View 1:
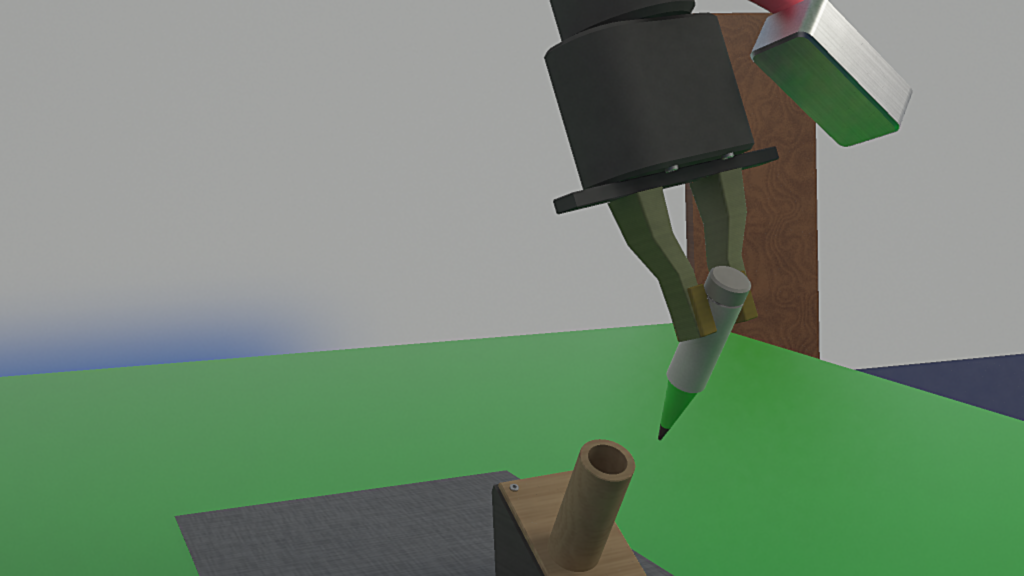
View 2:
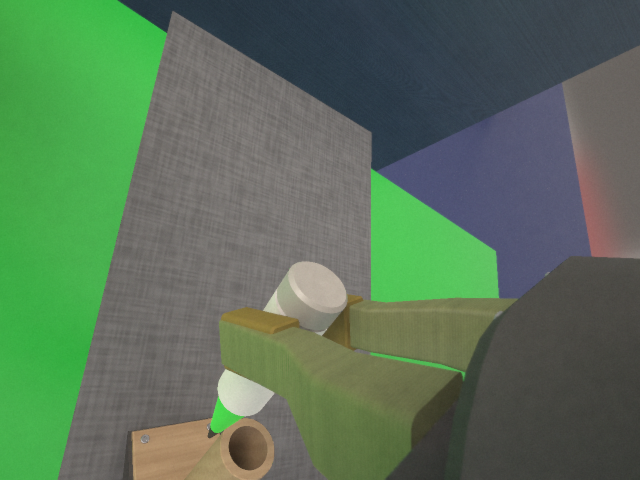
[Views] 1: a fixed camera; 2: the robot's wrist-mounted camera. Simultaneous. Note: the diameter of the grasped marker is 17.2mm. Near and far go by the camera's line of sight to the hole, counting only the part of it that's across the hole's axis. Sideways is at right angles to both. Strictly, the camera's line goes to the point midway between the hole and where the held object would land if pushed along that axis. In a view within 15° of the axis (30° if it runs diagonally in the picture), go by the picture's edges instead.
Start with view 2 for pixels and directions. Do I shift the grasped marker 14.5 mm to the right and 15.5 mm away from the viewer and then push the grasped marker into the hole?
Not yet. Tilt the grasped marker's rear end 3° away from the viewer, pivoting on its leading end. Then make that move, and guide it straight in.
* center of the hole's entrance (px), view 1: (607, 459)
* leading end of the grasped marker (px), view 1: (659, 439)
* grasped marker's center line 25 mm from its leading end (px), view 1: (678, 396)
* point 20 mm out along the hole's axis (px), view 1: (619, 426)
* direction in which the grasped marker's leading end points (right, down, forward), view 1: [-0.26, 0.79, 0.55]
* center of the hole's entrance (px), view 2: (248, 447)
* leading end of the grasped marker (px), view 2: (209, 436)
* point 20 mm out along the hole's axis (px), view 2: (269, 424)
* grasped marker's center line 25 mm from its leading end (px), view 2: (232, 404)
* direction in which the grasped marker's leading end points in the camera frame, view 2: [-0.48, 0.72, 0.51]
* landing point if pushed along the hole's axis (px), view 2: (199, 449)
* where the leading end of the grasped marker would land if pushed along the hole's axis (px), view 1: (652, 457)
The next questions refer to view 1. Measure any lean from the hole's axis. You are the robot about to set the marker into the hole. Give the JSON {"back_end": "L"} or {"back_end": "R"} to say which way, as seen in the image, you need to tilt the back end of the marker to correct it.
{"back_end": "L"}
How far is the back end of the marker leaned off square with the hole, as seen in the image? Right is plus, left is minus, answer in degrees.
2°
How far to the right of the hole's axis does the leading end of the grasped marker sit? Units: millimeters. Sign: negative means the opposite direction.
+17.7
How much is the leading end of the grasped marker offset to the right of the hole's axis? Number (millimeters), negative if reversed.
+17.7
